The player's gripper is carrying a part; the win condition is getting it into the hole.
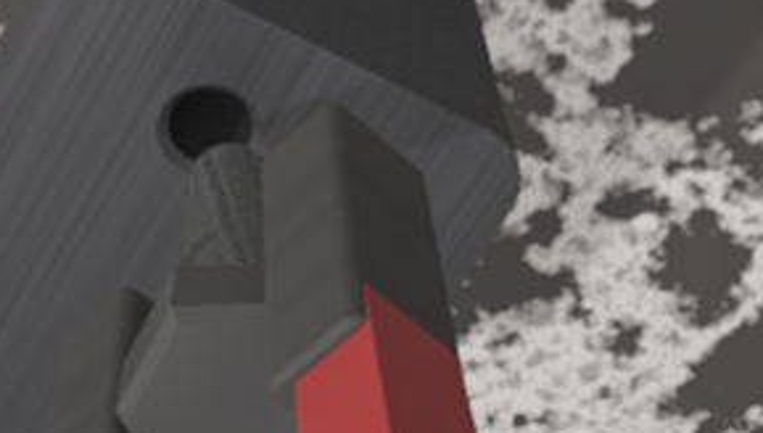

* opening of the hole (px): (209, 131)
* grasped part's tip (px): (230, 183)
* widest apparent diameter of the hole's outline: 87 px
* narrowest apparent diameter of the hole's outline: 76 px
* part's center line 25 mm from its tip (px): (231, 253)
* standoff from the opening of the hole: 0.0090 m
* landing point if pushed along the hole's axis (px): (234, 142)

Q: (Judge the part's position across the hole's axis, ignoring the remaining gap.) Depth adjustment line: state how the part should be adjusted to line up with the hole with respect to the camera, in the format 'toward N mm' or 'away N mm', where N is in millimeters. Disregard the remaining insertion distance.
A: toward 1.2 mm

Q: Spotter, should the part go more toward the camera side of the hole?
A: Yes

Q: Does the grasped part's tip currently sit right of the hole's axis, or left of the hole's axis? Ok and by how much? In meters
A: 0.0031 m right

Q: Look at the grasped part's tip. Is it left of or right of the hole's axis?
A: right

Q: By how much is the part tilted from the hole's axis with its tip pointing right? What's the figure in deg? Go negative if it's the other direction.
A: -1

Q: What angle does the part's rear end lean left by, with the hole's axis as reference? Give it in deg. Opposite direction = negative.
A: -1

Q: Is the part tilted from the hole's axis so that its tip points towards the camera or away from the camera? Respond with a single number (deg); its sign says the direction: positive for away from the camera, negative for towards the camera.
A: 17
